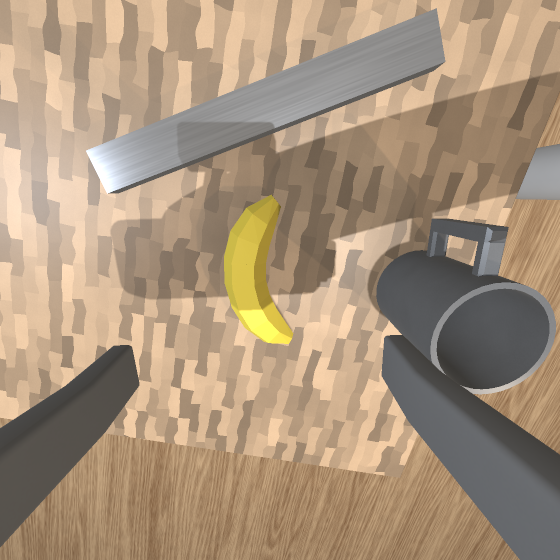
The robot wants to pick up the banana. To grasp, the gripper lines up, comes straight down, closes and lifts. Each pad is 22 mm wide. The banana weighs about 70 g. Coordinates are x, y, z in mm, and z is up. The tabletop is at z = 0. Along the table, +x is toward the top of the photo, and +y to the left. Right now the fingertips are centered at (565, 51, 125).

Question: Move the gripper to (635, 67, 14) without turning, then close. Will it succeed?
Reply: No.

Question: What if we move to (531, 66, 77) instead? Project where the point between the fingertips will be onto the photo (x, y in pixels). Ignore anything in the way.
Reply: (241, 367)

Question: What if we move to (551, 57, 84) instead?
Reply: (252, 344)
